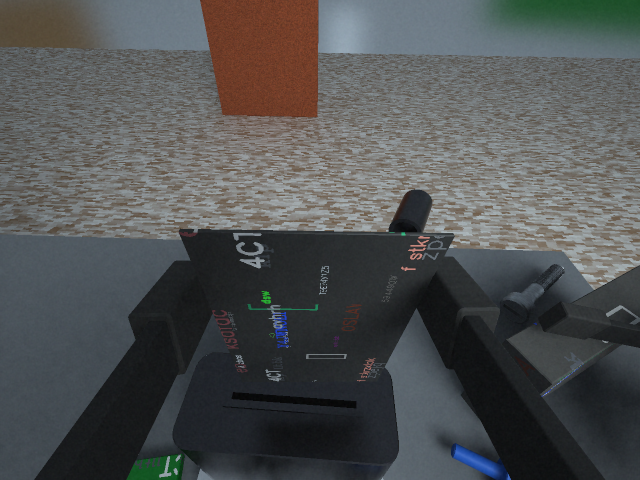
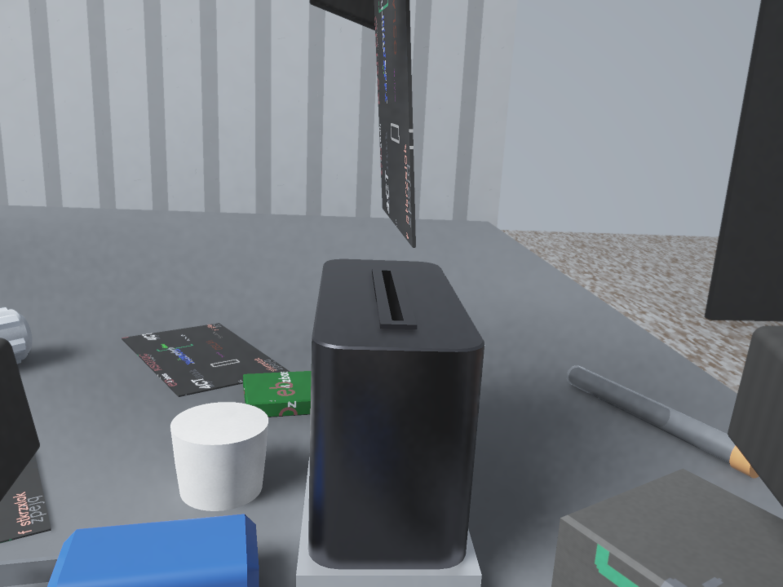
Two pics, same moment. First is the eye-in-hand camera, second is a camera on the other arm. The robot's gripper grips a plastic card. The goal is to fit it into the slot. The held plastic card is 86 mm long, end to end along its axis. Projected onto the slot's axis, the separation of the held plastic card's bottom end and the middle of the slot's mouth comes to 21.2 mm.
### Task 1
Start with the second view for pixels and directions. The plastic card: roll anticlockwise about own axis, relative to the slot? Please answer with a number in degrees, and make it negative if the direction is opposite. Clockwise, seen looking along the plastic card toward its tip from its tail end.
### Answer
5

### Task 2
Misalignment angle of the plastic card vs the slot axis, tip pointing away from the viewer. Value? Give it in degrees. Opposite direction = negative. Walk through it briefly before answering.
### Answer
If it were straight, the plastic card would be seen about 81° from end-on
It's seen about 78° from end-on
Its tail end leans 81 - 78 = 3° toward the viewer, so its tip points away from the viewer
Answer: 3

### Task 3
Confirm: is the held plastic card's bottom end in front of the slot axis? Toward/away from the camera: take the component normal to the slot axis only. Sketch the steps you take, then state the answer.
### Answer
The second view: tip at (396, 225), slot at (391, 292)
The first view: tip at (310, 380), slot at (293, 400)
Let g be the gap along the axis, d the offset away from the second view's camera, and s the offset to the right in the second view
s ≈ 0.7 mm
In the second view it looks 18.5 mm out along the axis: 0.97 g + 0.26 d = 18.5
In the first view it looks 7.4 mm across the axis (right is positive): -0.95 d + 0.31 s = 7.4
Solving: g = 21.1 mm, d = -7.6 mm
Answer: Yes

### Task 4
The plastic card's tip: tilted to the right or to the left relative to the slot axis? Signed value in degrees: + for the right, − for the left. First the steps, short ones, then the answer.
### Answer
Tip at (396, 225)
50 mm back along its center line: (390, 34)
If it were straight, that would be at (406, 34)
The difference has a component of 16.2 px to the left
At about 3.88 px/mm, that's 16.2 / 3.88 = 4.2 mm
Its tail end leans asin(4.2 / 50) = 5° that way, so its tip points to the right
Answer: 5

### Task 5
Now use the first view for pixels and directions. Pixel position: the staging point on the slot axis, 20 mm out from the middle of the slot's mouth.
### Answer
(291, 381)

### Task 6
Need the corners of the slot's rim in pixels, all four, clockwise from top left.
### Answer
(233, 392), (356, 401), (356, 408), (231, 399)

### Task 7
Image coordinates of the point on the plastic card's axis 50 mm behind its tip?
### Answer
(313, 320)

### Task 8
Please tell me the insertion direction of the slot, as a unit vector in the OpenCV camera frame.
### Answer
[-0.01, 0.74, 0.67]

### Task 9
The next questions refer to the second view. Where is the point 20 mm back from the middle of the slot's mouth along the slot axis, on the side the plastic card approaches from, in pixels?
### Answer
(394, 225)

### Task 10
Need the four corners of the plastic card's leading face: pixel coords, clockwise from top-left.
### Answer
(382, 209), (385, 209), (415, 246), (411, 246)

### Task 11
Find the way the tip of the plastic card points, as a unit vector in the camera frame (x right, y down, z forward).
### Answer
[0.04, 0.95, 0.30]

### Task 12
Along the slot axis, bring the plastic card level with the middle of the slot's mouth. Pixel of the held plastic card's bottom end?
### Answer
(393, 299)

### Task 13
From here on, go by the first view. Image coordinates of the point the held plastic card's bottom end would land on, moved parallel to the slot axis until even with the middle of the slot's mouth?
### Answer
(310, 401)

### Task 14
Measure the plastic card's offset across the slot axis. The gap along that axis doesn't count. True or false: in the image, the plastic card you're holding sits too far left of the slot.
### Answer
False
